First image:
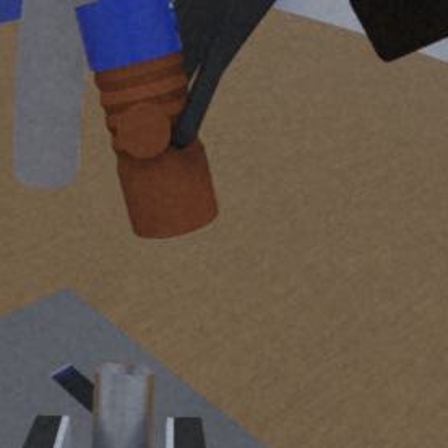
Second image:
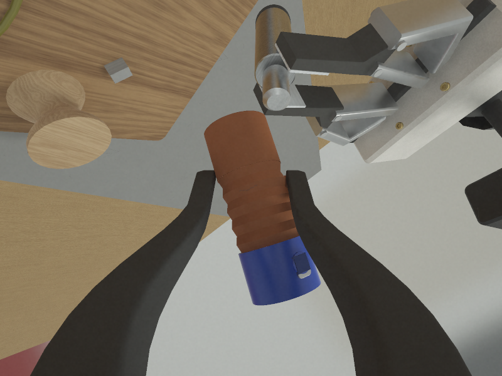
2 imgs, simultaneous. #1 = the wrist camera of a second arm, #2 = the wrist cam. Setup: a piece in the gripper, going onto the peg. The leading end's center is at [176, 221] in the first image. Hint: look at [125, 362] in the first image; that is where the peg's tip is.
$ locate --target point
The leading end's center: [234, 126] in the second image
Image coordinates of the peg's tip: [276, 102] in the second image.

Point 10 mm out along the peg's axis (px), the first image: [127, 314]
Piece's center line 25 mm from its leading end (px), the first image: [151, 121]
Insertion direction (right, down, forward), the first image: [-0.05, 1.00, -0.04]
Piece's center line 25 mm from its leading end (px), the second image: [257, 198]
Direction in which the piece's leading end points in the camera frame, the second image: [-0.29, -0.94, 0.17]
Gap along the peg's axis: 32.6 mm
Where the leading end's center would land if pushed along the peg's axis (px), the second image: [239, 70]
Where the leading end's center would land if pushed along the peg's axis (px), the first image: [168, 357]
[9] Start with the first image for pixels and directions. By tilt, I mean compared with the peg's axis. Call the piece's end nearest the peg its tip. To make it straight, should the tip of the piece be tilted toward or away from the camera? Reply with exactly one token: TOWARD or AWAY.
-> TOWARD
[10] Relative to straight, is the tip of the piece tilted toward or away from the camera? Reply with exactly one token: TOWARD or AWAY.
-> AWAY
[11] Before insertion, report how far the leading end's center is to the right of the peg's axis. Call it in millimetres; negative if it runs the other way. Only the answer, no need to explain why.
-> 9.6
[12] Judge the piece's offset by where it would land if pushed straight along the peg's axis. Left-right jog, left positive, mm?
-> 9.6 mm
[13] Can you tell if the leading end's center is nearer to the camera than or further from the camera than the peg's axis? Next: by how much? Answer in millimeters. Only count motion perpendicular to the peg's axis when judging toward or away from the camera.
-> Further, 20.0 mm
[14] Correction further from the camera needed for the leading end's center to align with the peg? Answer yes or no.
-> No
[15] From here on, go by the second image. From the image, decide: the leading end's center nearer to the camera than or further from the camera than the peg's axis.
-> Nearer
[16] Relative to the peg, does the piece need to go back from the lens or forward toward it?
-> Back from the lens, 15.7 mm.
